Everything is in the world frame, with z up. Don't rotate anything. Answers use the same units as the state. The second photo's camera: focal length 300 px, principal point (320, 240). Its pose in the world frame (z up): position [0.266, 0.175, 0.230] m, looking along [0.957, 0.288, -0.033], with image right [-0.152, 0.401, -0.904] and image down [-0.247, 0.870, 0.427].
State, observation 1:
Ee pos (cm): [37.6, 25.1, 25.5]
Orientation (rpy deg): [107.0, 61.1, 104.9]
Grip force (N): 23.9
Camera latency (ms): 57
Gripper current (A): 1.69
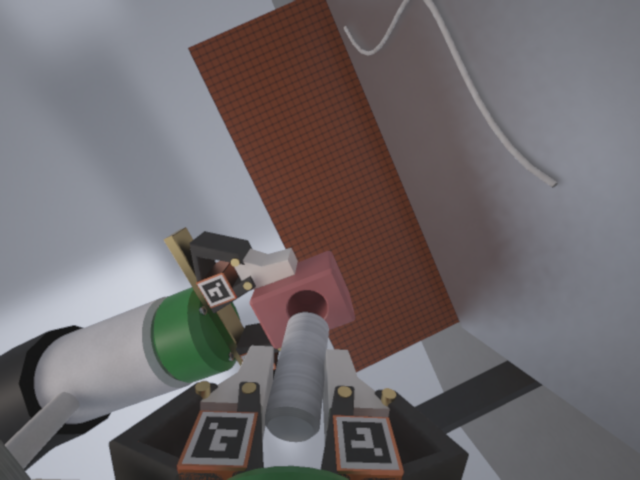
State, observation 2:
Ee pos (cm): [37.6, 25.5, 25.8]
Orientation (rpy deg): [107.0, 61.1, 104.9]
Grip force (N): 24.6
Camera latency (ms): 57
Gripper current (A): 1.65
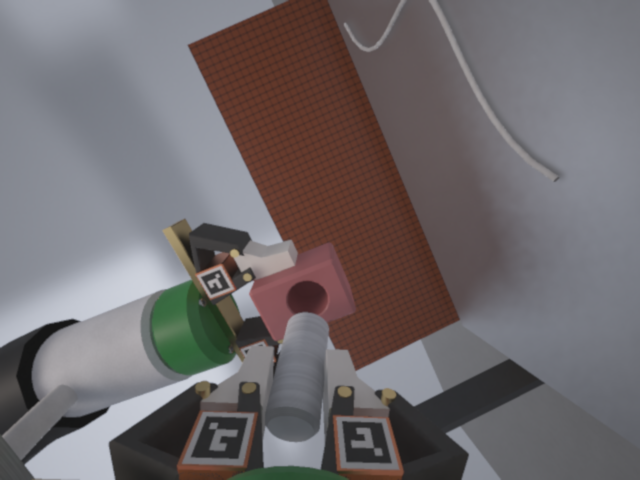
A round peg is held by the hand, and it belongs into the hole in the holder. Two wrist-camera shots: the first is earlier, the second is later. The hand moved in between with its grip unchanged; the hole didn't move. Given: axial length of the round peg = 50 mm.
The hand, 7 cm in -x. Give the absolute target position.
[30.6, 25.5, 25.8]
